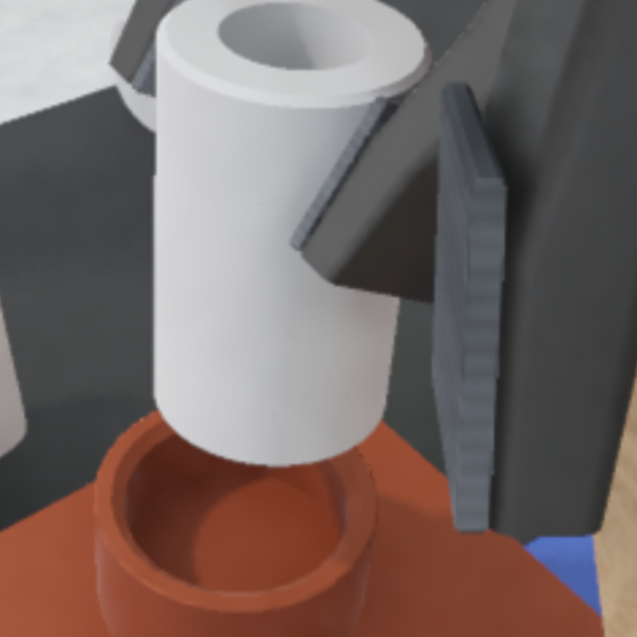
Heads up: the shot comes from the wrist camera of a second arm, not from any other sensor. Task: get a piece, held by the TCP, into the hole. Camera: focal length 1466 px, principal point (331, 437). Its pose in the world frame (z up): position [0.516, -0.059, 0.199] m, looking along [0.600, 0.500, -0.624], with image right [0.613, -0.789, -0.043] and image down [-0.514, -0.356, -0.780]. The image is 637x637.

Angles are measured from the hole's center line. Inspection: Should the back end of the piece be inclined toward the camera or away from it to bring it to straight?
The back end should be inclined 7.4° toward the camera.
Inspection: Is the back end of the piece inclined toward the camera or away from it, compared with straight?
The back end is inclined 7.4° away from the camera.
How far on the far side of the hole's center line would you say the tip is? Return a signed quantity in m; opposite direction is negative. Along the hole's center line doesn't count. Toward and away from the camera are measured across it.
0.0029
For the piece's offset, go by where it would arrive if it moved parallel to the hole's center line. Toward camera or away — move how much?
2.9 mm toward the camera.
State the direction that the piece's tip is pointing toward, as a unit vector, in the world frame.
[-0.06, 0.11, -0.99]
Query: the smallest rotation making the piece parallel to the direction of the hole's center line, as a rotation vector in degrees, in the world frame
[5, -6, -1]
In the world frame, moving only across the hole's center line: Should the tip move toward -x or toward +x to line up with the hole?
-x
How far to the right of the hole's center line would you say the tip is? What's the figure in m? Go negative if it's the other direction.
0.0040
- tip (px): (270, 389)
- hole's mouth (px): (237, 494)
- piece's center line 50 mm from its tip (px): (292, 86)
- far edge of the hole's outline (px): (244, 413)
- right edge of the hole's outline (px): (349, 502)
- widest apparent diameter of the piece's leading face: 230 px
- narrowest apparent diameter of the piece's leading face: 142 px
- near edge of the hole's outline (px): (230, 584)
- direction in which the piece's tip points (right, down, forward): [-0.08, 0.76, 0.64]
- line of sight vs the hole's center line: 40.3 degrees
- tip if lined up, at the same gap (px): (243, 400)
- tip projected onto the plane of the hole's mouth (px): (263, 482)
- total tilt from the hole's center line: 7.5 degrees
